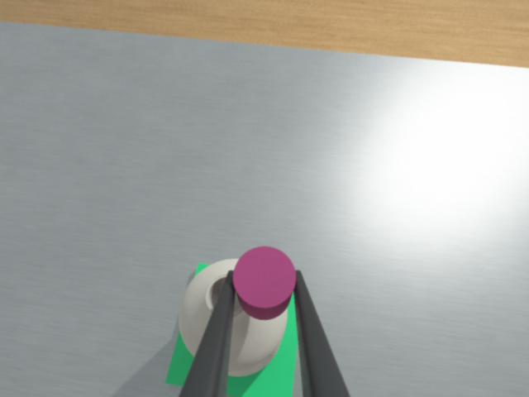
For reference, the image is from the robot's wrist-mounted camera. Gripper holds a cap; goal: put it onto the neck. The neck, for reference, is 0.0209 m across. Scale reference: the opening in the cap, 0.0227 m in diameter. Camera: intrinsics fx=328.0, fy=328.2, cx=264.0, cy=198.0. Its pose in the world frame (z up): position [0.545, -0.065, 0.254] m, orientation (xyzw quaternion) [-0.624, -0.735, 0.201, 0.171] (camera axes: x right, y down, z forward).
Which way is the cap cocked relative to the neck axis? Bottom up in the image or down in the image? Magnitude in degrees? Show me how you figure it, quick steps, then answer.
Bottom at (264, 292)
20 mm back along its center line: (264, 279)
If it were straight, that would be at (264, 279)
The difference has a component of 0.0 px up in the image
At about 2.36 px/mm, that's 0.0 / 2.36 = 0.0 mm
Its tail end leans asin(0.0 / 20) = 0° that way
Final answer: 0°

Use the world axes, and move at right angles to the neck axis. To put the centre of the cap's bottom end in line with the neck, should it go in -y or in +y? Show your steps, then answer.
Move right ≈ -17.6 mm, along [-0.16, 0.99, 0.00]
Move down in the image ≈ 1.2 mm, along [0.99, 0.16, 0.00]
y: -17.6 × 0.99 + 1.2 × 0.16 = -17.2 mm
Final answer: -y

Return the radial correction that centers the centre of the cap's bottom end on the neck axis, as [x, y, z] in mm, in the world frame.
[4.1, -17.1, 0.0]

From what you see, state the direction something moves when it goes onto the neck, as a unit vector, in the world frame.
[0.00, 0.00, -1.00]

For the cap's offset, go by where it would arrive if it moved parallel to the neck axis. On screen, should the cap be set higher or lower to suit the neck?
lower

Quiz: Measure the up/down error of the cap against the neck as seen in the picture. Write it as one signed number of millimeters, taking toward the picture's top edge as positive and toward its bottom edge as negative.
+1.2 mm

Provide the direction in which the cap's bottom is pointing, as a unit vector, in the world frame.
[0.00, 0.00, -1.00]

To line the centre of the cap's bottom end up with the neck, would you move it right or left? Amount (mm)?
left, 17.6 mm

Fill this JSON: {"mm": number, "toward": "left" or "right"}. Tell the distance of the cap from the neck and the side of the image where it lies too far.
{"mm": 17.6, "toward": "right"}

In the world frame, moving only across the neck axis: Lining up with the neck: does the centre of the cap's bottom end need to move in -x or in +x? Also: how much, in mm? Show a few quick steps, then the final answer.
Move right ≈ -17.6 mm, along [-0.16, 0.99, 0.00]
Move down in the image ≈ 1.2 mm, along [0.99, 0.16, 0.00]
x: -17.6 × -0.16 + 1.2 × 0.99 = 4.0 mm
Final answer: +x, 4.0 mm

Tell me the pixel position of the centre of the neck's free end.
(227, 294)

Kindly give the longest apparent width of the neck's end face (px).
44 px

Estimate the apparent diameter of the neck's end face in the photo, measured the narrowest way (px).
42 px

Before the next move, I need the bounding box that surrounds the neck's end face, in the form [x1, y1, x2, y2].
[205, 273, 248, 317]

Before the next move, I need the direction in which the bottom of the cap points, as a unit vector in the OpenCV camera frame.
[0.00, 0.51, 0.86]

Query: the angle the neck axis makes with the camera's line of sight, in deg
16°

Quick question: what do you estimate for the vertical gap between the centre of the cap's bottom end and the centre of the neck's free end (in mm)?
0.2 mm

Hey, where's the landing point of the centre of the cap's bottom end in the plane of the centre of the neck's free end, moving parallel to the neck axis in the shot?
(264, 292)

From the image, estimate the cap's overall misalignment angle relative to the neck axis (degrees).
0°

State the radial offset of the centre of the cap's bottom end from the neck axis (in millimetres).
17.6 mm
